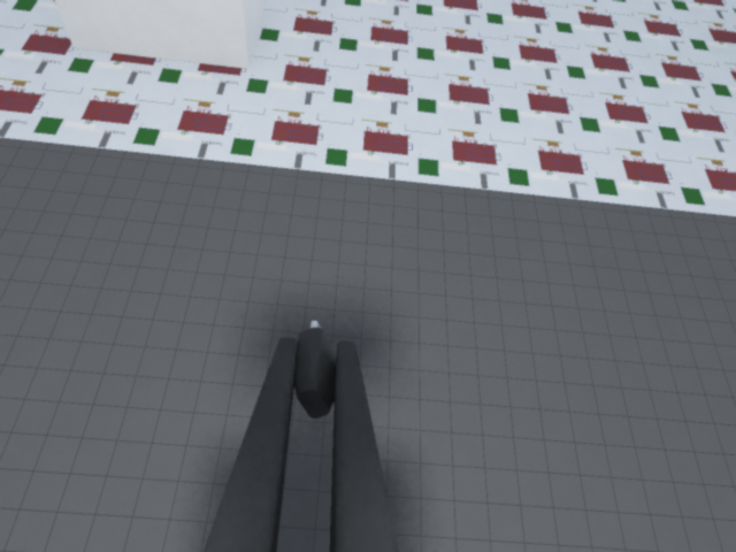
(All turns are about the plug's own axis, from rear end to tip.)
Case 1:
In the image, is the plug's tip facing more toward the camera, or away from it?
away
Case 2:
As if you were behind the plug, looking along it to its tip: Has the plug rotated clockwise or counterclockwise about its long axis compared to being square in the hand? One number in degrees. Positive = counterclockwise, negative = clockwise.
29
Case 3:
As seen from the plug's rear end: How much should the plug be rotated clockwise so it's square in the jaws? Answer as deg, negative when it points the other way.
29
